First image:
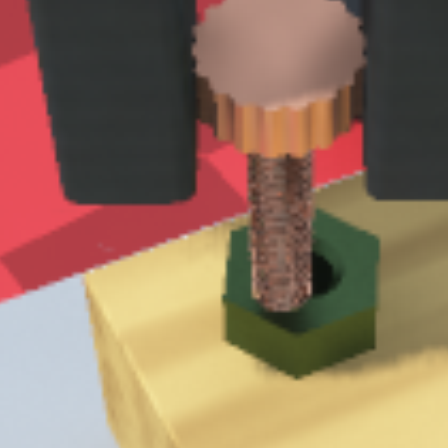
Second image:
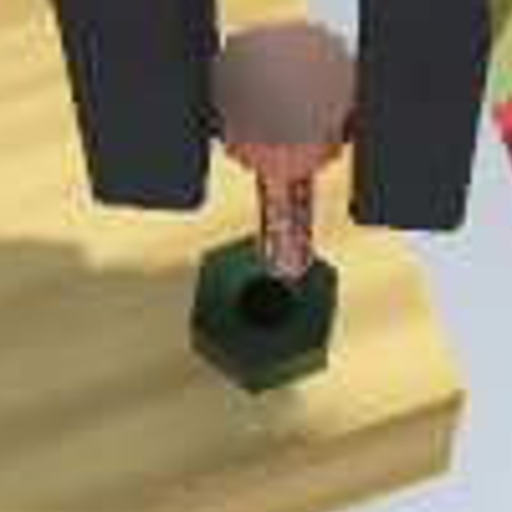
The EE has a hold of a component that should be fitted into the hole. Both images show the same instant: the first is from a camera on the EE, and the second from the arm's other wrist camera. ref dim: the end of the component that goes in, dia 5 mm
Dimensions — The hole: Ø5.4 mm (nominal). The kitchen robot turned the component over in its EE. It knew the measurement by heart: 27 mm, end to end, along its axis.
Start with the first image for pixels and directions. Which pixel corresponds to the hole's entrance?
(302, 267)
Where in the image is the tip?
(281, 289)
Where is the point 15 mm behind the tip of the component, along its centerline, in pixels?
(280, 166)
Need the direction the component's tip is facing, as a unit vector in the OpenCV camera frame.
[0.00, 0.57, 0.82]
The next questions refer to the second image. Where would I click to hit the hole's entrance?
(264, 297)
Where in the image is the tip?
(286, 254)
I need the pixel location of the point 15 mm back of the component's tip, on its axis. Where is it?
(285, 165)
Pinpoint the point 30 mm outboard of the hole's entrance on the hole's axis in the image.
(256, 132)
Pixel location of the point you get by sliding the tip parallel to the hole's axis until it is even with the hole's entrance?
(286, 262)
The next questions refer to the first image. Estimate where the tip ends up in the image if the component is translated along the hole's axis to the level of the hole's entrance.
(282, 301)
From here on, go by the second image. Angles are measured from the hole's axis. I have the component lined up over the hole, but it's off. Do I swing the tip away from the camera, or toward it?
Away from the camera.
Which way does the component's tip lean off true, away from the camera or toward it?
Toward
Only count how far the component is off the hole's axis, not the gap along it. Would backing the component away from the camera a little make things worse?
Yes
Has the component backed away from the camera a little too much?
Yes
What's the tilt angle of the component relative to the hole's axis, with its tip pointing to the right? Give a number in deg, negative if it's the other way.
-0.2
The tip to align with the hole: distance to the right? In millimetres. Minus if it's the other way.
-2.2
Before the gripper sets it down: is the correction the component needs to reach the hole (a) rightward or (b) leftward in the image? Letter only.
b
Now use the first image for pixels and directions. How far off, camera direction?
3.7 mm too close to the camera.
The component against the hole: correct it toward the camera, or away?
away
